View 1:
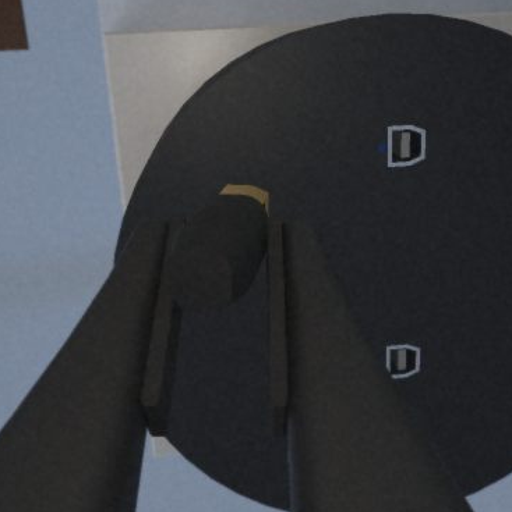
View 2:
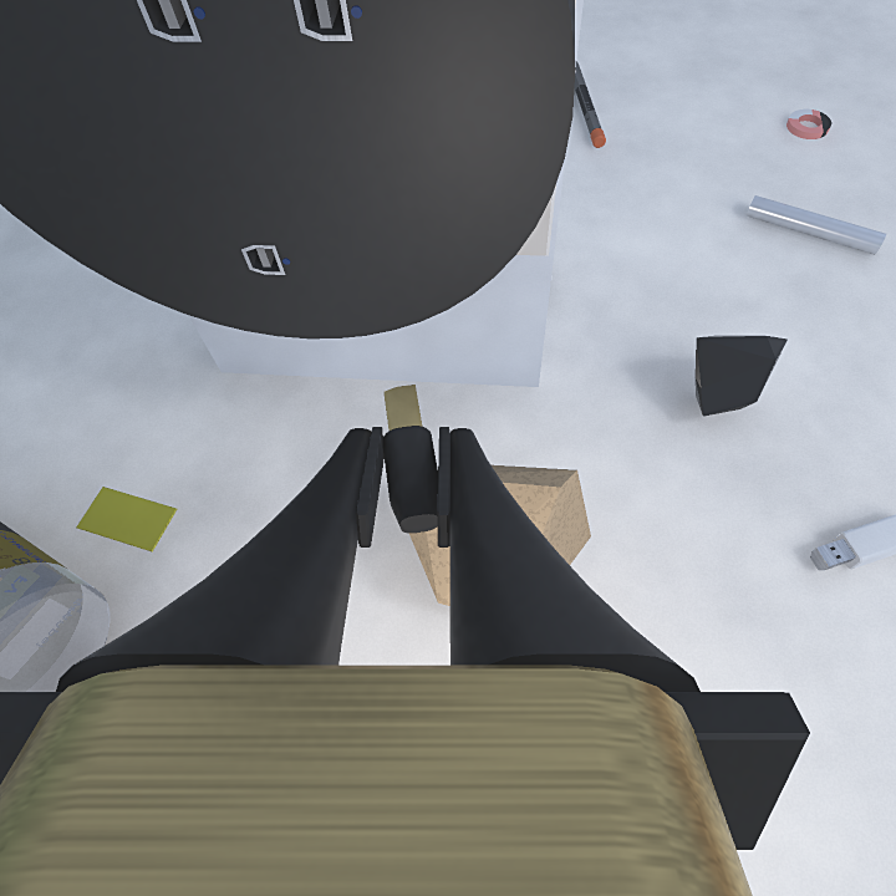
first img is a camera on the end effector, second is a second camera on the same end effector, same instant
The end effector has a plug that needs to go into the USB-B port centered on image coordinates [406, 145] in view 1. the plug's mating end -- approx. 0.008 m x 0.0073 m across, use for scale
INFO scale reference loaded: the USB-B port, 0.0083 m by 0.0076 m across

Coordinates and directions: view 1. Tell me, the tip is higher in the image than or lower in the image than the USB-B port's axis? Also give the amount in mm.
lower, 3.2 mm
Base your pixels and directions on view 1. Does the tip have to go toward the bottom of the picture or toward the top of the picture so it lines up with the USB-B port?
up
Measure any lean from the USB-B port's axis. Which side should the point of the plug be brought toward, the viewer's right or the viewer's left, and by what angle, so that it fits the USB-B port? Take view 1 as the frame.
The viewer's left, 15°
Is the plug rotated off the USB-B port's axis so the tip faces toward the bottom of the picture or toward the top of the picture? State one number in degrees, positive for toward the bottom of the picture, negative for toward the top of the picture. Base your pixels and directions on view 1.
-1
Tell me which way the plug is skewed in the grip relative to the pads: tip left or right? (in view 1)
right
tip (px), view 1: [248, 206]
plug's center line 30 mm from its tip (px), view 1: [205, 272]
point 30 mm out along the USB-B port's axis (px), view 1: [456, 169]
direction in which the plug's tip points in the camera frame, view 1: [0.16, -0.28, 0.95]
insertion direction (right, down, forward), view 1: [-0.09, -0.26, 0.96]
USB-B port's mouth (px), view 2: [262, 260]
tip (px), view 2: [400, 396]
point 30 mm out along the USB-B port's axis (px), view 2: [233, 346]
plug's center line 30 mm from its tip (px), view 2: [418, 512]
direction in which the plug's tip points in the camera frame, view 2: [-0.16, -0.84, 0.52]
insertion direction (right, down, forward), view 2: [0.09, -0.86, 0.51]
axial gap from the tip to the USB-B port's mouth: 43.2 mm
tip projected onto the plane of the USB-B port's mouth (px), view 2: [422, 262]
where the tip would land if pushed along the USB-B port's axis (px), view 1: [235, 161]
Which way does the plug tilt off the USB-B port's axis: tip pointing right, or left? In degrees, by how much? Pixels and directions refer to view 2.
left, 14°
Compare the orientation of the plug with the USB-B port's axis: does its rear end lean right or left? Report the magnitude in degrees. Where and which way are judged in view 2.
right, 14°
